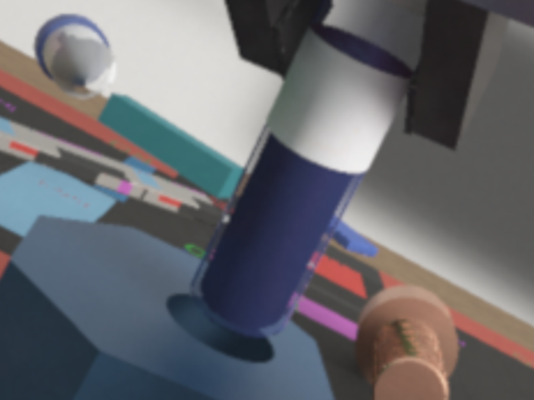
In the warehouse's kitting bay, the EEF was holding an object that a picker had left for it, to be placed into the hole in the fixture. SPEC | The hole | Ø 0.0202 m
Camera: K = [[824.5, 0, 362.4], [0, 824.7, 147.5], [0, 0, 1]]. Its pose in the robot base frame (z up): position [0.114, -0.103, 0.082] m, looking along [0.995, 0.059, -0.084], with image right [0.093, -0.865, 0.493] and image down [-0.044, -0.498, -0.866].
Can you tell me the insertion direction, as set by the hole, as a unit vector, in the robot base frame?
[0.00, 0.00, -1.00]
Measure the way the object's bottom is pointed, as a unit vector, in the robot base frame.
[0.22, -0.03, -0.97]
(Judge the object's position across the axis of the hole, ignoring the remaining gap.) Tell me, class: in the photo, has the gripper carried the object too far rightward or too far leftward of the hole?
It has carried it too far rightward.
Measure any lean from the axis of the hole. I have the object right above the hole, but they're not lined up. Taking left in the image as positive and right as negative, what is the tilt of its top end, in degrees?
3°
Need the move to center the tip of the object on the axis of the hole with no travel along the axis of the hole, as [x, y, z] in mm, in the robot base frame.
[-0.6, 0.6, 0.0]
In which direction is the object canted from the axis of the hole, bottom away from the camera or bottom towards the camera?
Away
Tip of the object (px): [237, 306]
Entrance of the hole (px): [221, 327]
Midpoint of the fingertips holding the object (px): [367, 67]
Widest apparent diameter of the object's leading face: 93 px
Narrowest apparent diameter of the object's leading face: 49 px
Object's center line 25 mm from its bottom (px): [298, 180]
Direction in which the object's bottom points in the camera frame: [-0.43, 0.85, 0.30]
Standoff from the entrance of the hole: 4.2 mm
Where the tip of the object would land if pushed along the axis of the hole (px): [225, 327]
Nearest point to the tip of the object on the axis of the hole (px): [233, 305]
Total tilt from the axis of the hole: 13 degrees
